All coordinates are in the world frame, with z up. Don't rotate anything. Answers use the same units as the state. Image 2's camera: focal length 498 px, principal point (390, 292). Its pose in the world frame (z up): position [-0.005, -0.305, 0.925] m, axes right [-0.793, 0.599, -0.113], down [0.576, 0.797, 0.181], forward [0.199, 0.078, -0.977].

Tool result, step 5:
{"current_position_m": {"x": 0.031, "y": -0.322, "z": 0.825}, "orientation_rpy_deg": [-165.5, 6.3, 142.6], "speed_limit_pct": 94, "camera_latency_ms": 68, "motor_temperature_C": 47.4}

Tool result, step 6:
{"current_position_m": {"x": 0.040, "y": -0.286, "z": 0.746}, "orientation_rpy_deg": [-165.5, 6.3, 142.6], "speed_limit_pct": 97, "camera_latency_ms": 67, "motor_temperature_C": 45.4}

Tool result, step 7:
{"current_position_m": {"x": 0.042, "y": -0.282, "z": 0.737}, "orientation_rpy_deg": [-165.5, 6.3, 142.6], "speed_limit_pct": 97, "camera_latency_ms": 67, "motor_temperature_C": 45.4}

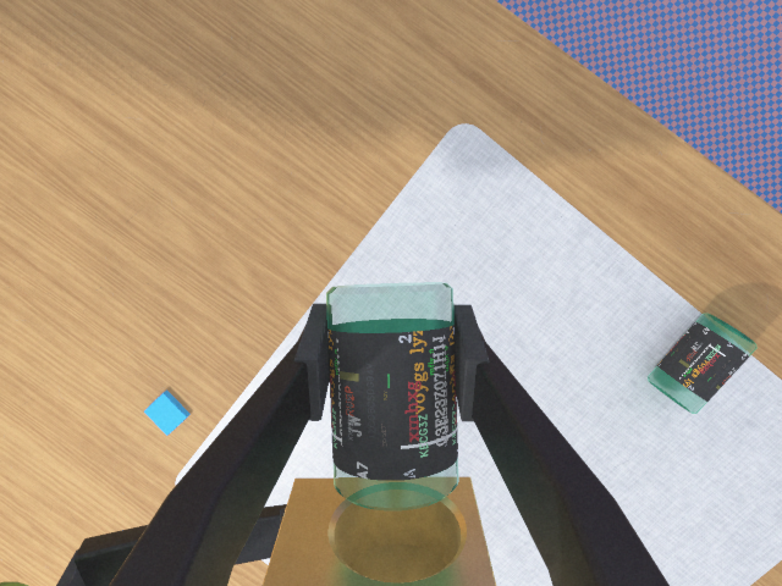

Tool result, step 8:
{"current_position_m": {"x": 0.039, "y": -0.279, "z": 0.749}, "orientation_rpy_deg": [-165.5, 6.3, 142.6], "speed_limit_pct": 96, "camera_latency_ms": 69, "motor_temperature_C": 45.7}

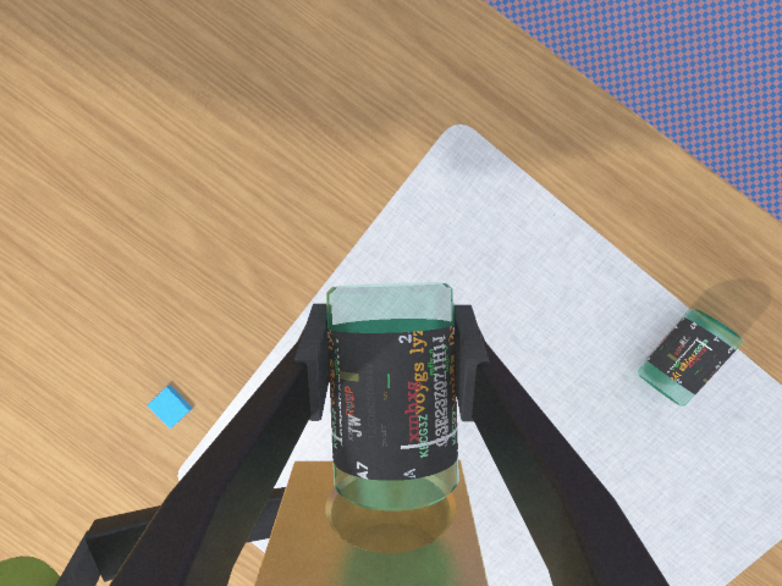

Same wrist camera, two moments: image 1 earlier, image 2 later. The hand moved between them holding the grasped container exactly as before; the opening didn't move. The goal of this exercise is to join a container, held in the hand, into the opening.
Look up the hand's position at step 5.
{"x": 0.031, "y": -0.322, "z": 0.825}
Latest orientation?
[-165.5, 6.3, 142.6]
